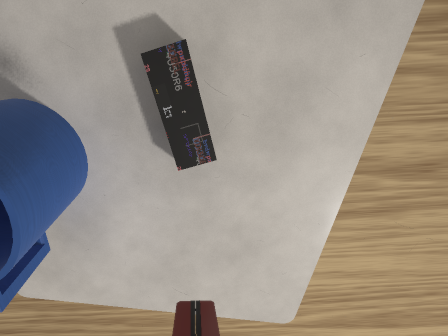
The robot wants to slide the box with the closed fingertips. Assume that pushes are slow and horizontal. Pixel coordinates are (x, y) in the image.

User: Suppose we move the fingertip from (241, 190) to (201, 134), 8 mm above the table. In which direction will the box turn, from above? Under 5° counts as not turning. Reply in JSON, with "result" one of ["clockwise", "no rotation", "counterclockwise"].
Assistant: {"result": "no rotation"}
